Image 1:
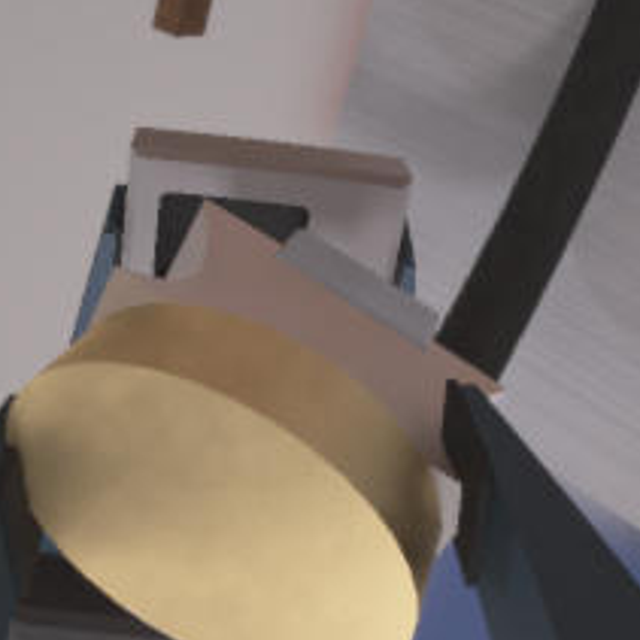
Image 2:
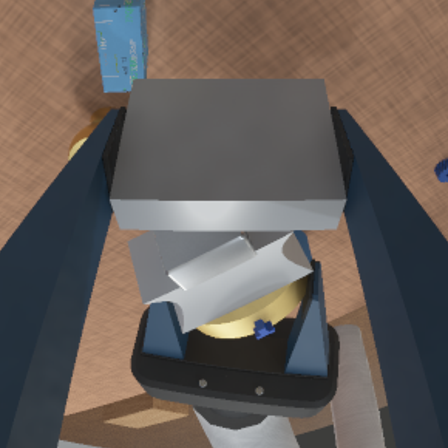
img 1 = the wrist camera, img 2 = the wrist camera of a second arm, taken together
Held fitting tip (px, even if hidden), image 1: (332, 331)
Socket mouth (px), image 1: (227, 267)
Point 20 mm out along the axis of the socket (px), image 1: (226, 309)
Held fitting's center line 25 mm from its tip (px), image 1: (293, 393)
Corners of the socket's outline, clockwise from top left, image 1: (160, 190), (311, 207), (289, 340), (148, 325)
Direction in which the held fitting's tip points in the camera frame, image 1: [0.32, -0.46, 0.83]
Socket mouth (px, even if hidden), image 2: (251, 175)
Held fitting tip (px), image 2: (191, 221)
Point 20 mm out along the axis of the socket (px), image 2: (249, 213)
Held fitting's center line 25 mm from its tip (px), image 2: (218, 254)
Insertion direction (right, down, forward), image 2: [0.00, -0.68, -0.73]
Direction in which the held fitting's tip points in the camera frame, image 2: [-0.33, -0.64, -0.69]
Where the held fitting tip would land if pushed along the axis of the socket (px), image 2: (185, 169)
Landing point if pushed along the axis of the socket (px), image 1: (320, 267)
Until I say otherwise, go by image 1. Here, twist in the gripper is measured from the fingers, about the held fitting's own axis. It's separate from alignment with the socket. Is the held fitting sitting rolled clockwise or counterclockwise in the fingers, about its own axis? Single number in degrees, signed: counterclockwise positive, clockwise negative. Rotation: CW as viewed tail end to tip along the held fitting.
-28
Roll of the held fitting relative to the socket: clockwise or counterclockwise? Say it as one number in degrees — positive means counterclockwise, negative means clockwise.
-20
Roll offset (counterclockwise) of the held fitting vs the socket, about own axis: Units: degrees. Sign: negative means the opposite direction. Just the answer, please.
-20
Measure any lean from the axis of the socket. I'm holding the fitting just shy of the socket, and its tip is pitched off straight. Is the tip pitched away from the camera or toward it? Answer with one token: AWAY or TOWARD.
AWAY
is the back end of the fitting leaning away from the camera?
no
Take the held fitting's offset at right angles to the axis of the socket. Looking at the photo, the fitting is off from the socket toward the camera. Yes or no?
No
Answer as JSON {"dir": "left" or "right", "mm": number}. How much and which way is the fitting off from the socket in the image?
{"dir": "right", "mm": 19}
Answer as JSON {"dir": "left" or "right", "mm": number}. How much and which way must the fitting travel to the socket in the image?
{"dir": "left", "mm": 19}
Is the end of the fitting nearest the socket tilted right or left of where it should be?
right
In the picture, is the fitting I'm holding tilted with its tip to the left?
No
